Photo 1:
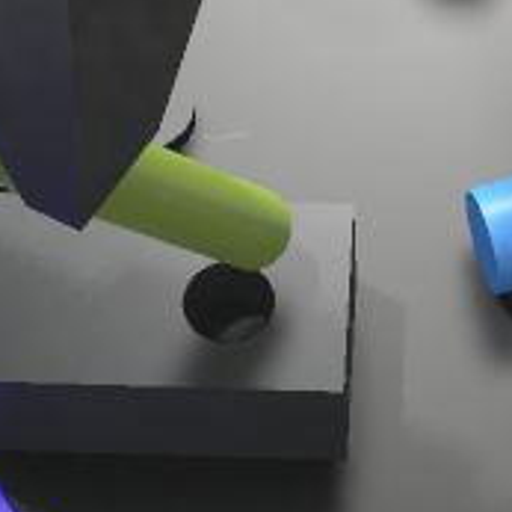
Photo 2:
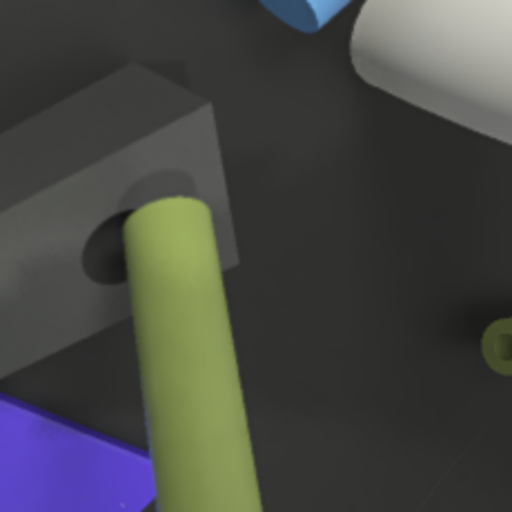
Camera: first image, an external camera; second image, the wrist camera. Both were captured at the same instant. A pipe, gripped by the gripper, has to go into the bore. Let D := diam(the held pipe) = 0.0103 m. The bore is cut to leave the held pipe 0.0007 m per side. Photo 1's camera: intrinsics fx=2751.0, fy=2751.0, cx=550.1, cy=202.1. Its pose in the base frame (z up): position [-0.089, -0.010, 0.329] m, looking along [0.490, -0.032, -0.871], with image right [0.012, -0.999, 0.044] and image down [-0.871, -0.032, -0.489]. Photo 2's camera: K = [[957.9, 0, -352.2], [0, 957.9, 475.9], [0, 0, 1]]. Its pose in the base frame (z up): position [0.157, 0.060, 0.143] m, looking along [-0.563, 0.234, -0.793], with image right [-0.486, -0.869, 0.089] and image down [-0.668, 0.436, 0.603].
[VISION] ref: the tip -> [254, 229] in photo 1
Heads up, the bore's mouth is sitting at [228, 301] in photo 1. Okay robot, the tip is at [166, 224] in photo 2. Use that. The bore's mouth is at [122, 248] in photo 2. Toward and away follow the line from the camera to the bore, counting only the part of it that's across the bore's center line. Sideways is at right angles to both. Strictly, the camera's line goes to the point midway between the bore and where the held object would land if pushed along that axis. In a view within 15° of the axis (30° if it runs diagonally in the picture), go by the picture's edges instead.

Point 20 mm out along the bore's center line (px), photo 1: [219, 224]
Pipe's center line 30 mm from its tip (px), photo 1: [134, 184]
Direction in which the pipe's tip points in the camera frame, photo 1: [0.36, 0.18, 0.92]
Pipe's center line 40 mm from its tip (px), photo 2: [206, 498]
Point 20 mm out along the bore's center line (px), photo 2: [198, 313]
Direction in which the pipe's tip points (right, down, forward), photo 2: [0.12, -0.89, 0.43]
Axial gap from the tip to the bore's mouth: 8.1 mm
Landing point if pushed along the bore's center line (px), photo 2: [135, 201]
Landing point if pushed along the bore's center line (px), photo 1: [257, 260]
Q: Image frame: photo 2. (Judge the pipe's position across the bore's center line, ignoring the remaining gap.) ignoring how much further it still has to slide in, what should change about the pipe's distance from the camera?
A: make it farther
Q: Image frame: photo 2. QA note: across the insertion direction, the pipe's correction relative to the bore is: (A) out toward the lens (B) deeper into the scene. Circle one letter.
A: B
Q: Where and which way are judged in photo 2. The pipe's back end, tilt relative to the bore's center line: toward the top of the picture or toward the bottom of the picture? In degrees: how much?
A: Down, 29 degrees
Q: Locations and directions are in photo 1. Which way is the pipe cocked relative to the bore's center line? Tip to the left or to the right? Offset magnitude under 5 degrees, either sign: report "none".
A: Right
